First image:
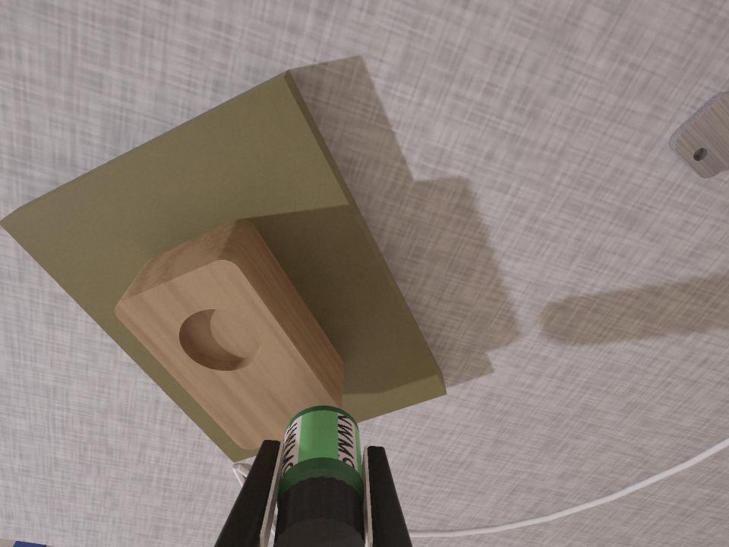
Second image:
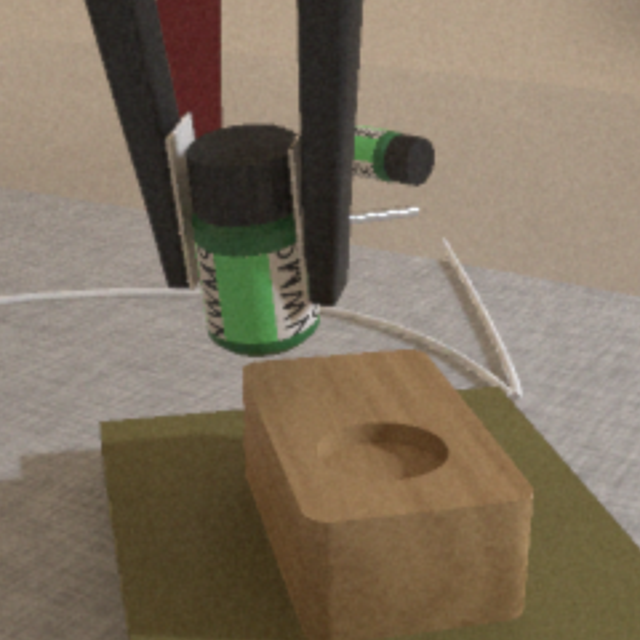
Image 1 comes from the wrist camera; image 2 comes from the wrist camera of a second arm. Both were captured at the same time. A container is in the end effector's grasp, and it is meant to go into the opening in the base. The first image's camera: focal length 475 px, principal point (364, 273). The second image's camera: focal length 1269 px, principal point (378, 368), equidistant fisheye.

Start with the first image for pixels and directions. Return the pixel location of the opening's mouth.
(220, 341)
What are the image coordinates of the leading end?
(322, 431)
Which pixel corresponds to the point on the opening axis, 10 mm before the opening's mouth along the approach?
(211, 365)
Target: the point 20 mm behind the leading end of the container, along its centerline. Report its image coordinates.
(321, 481)
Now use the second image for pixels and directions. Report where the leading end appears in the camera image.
(264, 332)
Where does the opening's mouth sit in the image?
(382, 449)
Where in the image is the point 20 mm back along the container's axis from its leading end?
(253, 243)
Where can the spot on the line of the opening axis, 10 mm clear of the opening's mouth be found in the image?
(383, 398)
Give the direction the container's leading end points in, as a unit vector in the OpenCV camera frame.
[0.06, 0.84, 0.53]
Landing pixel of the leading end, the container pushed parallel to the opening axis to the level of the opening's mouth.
(265, 376)
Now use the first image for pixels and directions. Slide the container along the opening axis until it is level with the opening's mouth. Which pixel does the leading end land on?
(324, 407)
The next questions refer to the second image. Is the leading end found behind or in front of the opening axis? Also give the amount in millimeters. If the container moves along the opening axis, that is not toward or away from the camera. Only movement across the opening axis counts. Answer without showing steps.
behind, 34.4 mm
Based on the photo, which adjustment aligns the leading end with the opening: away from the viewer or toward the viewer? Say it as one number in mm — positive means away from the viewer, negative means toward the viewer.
-34.4
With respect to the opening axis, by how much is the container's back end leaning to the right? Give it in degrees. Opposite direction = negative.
-5
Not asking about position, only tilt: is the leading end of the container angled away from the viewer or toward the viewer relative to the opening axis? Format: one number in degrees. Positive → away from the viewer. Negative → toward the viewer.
10
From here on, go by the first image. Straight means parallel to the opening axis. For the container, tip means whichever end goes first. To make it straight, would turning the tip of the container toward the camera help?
Yes
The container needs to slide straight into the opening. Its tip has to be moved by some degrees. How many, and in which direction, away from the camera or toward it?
11 degrees, toward the camera.
